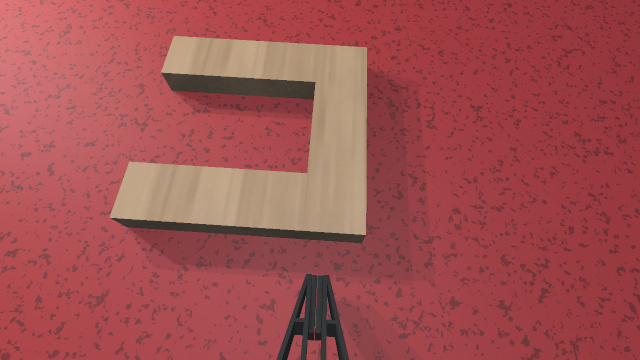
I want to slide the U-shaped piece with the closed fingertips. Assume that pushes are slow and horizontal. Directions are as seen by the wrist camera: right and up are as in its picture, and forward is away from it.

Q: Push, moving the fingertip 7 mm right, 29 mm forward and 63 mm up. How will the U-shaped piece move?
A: It slides, and turns counterclockwise by about 20° (seen from above).
